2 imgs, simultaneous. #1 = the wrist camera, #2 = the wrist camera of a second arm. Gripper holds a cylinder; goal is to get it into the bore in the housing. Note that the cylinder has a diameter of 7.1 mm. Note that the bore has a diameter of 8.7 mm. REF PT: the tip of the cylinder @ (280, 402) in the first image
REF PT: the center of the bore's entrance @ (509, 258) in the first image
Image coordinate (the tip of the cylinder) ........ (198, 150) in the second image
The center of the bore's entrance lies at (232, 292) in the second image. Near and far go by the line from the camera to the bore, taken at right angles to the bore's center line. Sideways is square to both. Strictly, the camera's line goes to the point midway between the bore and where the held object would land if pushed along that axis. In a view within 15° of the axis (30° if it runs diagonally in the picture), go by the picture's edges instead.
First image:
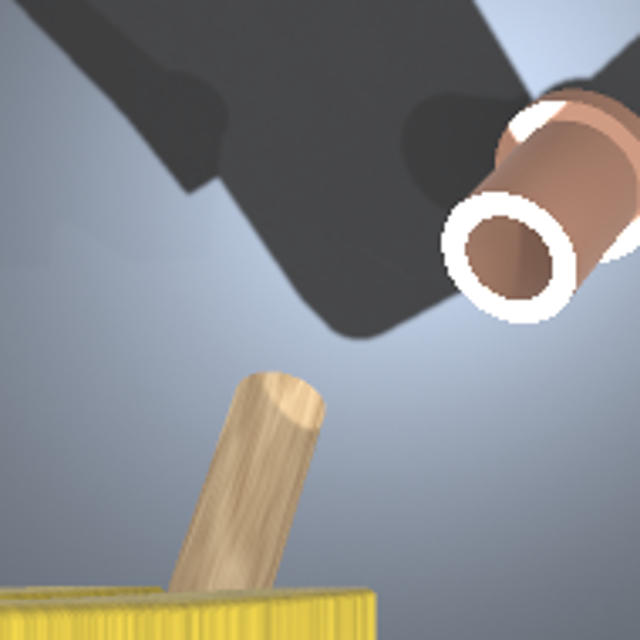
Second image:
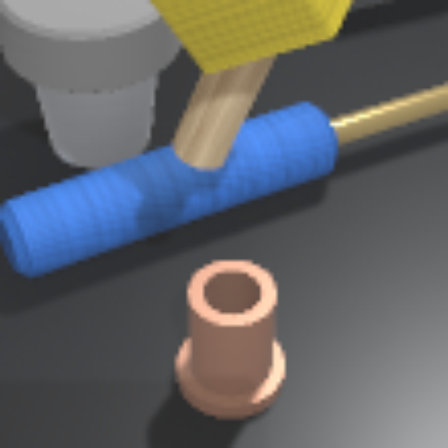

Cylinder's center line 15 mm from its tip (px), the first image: (233, 548)
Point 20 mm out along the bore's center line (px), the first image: (416, 362)
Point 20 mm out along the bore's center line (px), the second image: (234, 195)
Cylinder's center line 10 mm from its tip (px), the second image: (225, 92)
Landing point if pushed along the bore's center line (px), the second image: (200, 313)
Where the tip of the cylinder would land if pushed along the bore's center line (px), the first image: (447, 230)
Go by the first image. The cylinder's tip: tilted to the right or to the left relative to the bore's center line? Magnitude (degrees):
Left, 19 deg
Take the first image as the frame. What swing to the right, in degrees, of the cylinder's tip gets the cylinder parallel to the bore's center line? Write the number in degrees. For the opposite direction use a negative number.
19
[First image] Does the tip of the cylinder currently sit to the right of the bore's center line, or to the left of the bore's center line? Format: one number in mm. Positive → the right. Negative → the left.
-5.8
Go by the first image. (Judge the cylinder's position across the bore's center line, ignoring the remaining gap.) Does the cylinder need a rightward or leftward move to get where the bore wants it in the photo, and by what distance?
Rightward, 5.8 mm
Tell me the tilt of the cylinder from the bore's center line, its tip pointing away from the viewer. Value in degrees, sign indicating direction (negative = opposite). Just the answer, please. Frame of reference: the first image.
-5
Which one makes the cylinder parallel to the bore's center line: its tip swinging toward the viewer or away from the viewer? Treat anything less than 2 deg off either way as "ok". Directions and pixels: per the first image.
Away
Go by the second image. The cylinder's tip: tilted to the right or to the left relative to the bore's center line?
Left
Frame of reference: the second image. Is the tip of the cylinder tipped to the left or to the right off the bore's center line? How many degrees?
Left, 19 deg
